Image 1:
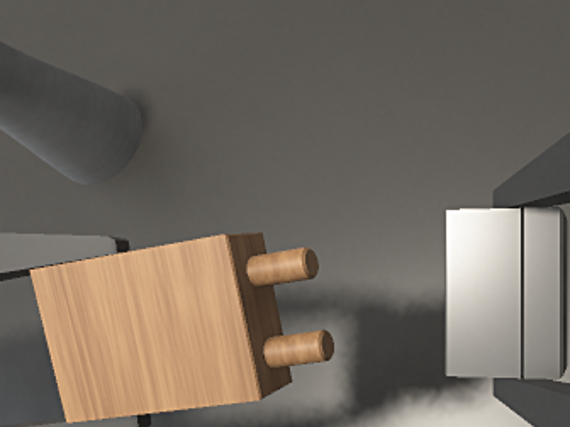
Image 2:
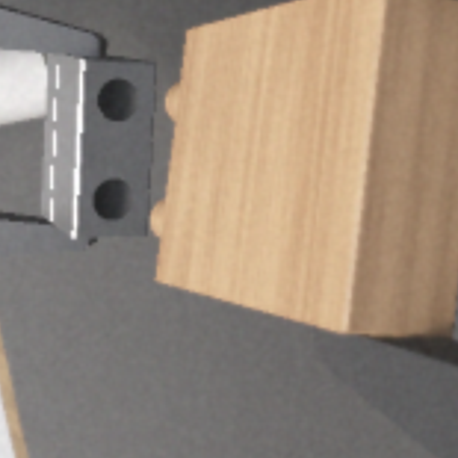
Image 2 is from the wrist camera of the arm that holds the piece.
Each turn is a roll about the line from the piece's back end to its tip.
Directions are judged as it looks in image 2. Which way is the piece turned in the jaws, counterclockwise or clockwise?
clockwise
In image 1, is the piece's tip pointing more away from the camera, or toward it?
toward
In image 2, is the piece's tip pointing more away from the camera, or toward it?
away
